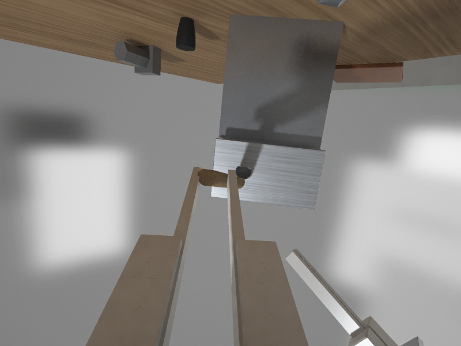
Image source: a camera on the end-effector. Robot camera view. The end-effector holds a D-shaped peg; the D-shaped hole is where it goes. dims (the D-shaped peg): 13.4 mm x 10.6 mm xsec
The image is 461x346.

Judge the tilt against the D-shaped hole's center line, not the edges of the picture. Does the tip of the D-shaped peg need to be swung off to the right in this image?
No.
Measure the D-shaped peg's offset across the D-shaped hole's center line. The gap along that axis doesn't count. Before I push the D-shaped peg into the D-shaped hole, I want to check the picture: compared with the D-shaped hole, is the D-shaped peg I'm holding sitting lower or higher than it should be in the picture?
lower
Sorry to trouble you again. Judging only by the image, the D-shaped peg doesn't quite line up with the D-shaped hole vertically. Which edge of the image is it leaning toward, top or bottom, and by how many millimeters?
Bottom, 7.0 mm
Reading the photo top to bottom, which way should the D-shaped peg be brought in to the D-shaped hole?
Toward the top
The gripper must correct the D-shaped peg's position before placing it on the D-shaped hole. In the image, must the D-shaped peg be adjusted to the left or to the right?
To the right
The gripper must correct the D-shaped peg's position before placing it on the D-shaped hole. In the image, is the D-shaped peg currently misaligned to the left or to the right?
To the left
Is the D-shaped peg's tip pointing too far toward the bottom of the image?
Yes
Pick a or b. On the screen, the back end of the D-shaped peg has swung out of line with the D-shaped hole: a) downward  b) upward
b
